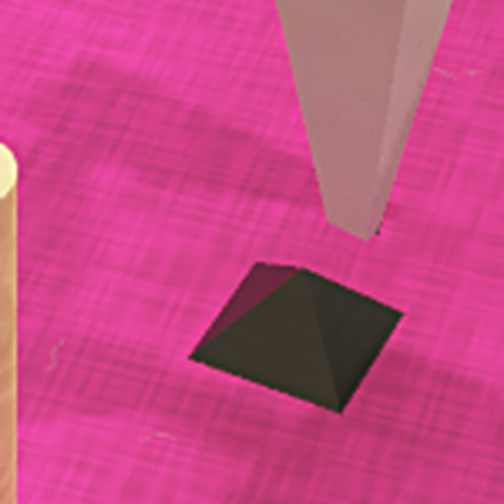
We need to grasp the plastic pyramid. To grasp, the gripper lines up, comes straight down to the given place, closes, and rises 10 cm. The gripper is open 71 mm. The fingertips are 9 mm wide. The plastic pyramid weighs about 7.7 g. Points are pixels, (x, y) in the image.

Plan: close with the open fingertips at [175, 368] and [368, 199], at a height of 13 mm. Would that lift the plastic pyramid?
No.
